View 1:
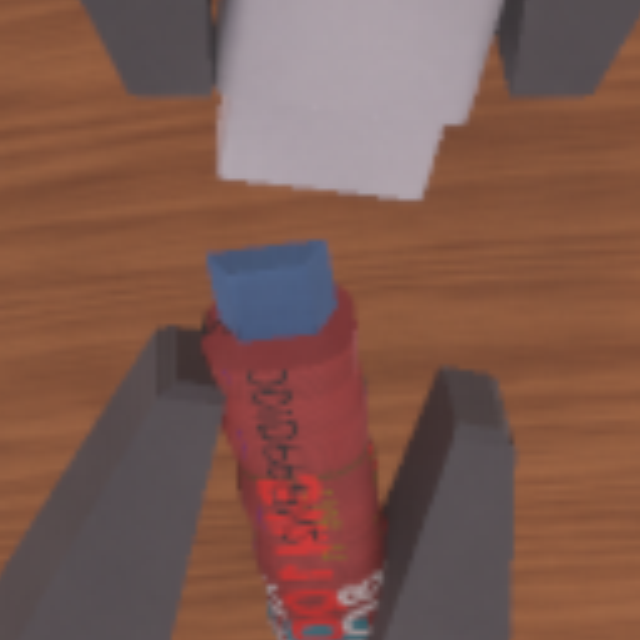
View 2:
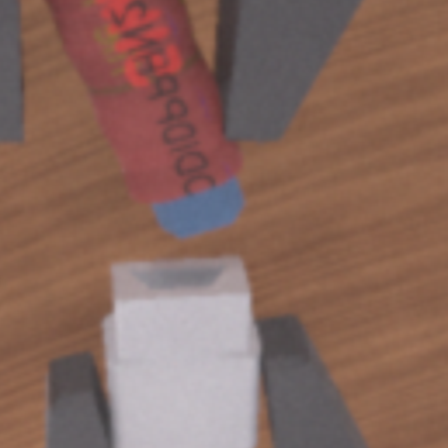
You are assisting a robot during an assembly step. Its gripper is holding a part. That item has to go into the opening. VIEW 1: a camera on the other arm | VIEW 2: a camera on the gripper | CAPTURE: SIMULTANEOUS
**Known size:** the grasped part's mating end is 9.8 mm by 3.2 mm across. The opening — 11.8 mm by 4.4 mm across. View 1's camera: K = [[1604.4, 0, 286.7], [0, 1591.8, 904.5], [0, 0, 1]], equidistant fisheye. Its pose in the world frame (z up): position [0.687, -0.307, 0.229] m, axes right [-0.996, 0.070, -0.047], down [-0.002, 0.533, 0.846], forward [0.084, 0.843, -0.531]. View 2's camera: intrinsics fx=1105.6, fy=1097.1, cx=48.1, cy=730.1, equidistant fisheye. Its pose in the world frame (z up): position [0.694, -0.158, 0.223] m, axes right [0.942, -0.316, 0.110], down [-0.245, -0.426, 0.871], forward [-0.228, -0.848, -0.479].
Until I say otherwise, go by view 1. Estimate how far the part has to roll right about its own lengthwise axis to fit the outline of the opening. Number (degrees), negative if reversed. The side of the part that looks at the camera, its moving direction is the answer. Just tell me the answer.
0

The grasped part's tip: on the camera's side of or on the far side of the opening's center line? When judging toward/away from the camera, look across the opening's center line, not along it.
camera's side

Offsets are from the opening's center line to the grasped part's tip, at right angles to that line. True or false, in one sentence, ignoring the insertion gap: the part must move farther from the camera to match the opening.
True, it must move farther from the camera.

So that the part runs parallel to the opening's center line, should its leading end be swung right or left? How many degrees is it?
right, 17°

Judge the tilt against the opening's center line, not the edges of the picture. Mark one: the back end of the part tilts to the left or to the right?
right

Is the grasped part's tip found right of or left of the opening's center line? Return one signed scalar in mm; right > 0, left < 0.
-2

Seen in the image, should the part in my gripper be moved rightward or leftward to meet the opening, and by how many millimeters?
Rightward, 2 mm
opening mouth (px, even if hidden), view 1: [319, 157]
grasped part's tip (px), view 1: [265, 258]
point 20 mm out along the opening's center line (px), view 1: [278, 339]
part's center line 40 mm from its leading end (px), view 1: [324, 565]
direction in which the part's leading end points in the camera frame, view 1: [-0.13, -0.45, -0.88]
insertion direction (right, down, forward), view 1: [0.16, -0.44, -0.88]
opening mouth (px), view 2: [179, 278]
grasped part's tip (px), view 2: [205, 224]
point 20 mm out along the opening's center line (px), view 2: [175, 128]
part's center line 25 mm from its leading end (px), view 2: [127, 32]
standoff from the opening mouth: 9 mm
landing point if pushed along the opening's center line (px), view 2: [205, 288]
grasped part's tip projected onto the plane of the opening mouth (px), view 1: [283, 172]
